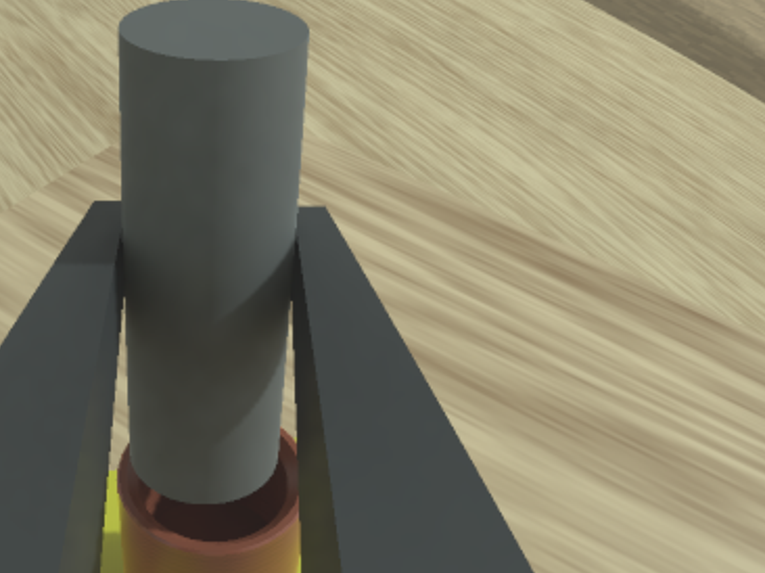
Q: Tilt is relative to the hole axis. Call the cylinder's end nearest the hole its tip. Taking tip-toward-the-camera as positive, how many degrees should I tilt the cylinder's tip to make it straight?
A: -7 degrees
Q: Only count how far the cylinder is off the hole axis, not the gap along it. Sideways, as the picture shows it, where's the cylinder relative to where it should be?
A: Too far left
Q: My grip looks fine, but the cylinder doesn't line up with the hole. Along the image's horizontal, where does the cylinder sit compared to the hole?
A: To the left of it.
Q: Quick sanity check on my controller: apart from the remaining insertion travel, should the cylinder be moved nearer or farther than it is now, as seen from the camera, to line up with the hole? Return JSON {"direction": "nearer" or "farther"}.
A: {"direction": "nearer"}
